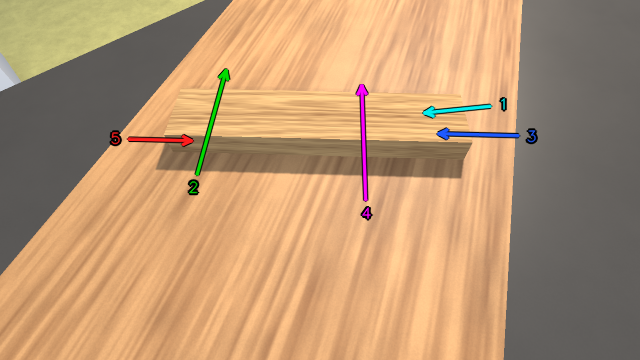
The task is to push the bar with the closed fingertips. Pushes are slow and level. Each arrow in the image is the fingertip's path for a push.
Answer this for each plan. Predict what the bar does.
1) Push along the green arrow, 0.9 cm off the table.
It slides, and turns clockwise by about 35° (seen from above).
